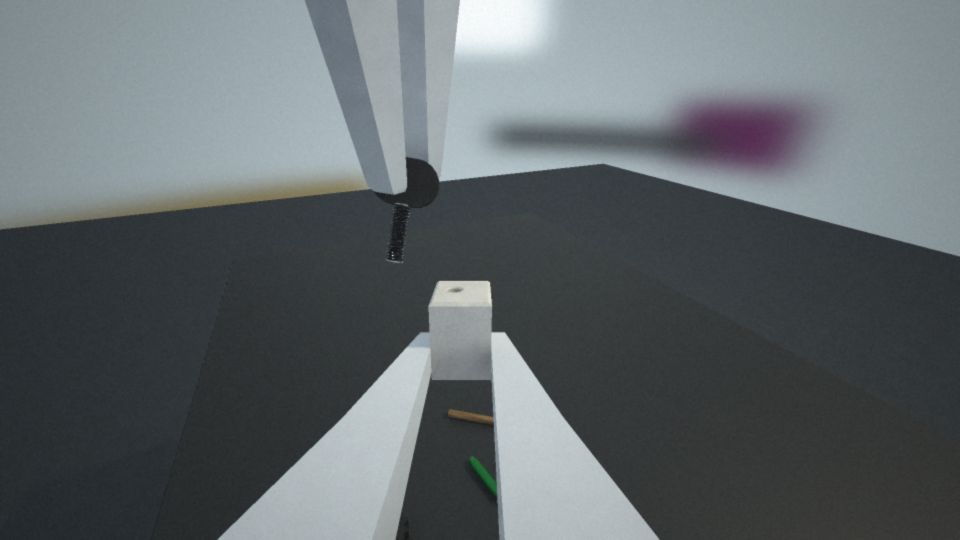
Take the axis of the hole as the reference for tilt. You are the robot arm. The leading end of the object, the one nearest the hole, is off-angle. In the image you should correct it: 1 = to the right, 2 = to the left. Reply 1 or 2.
1

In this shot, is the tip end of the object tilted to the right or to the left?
It's tilted to the left.

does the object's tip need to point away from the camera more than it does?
yes

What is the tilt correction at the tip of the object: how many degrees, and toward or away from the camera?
12° away from the camera

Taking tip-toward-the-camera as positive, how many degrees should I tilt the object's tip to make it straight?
-12 degrees

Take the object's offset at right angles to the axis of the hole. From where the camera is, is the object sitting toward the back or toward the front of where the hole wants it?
front

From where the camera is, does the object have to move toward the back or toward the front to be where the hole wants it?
back

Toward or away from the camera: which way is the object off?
Toward the camera

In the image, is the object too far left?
Yes

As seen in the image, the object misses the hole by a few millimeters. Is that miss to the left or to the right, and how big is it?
To the left, 18.6 mm

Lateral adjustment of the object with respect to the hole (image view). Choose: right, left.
Right
